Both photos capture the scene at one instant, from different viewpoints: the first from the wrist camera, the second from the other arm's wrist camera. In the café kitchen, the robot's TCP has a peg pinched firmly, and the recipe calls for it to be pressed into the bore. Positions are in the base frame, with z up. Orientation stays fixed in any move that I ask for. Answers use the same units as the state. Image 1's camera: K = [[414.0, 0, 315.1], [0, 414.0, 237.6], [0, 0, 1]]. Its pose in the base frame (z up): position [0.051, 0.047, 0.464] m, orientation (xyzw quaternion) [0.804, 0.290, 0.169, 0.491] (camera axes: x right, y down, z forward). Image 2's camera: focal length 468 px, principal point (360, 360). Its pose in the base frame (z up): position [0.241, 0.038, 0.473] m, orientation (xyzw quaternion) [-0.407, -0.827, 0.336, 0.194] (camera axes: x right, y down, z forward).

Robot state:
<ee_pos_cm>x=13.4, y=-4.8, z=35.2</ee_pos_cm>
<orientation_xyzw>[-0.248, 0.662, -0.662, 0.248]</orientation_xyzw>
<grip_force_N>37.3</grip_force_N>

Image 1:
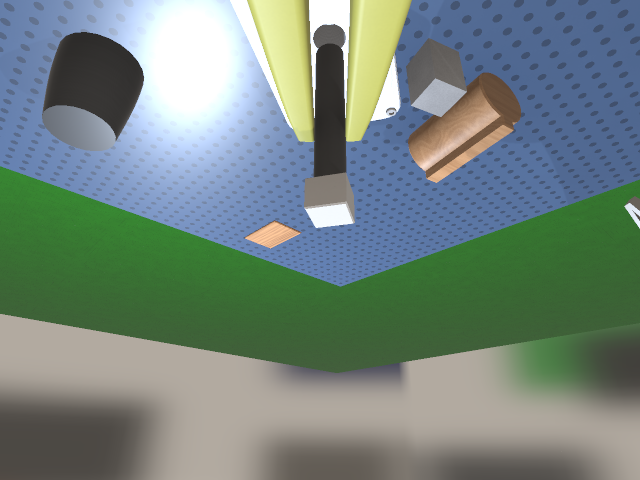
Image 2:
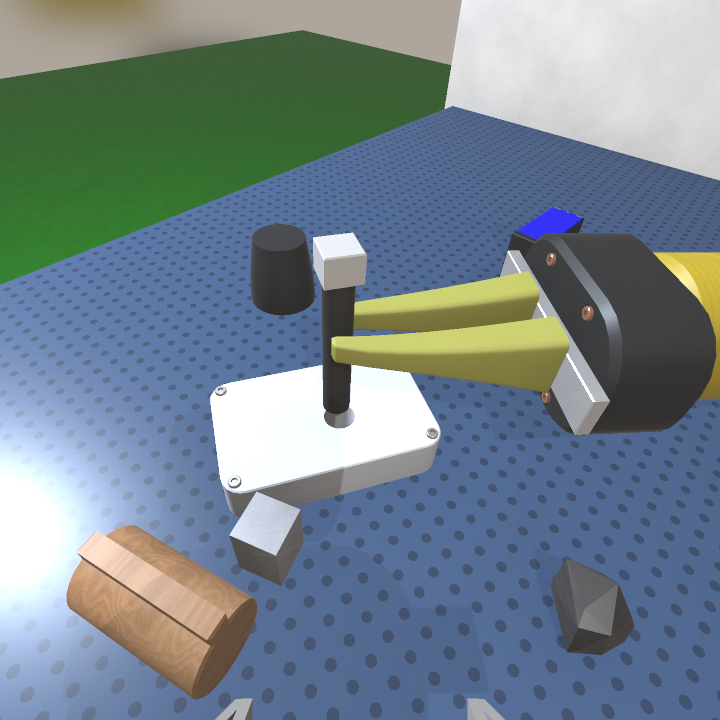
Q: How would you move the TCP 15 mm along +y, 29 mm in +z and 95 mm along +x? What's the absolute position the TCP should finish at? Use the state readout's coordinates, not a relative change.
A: x=22.9, y=-3.3, z=38.1
